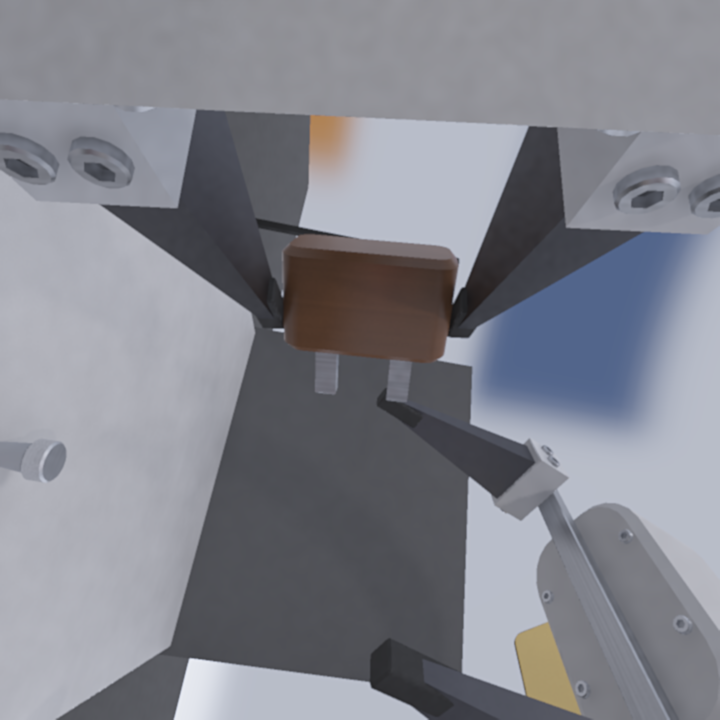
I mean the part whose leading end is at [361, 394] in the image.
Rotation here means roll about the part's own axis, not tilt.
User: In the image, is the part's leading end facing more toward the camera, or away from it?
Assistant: away

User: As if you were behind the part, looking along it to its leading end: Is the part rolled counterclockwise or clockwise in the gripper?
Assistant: clockwise
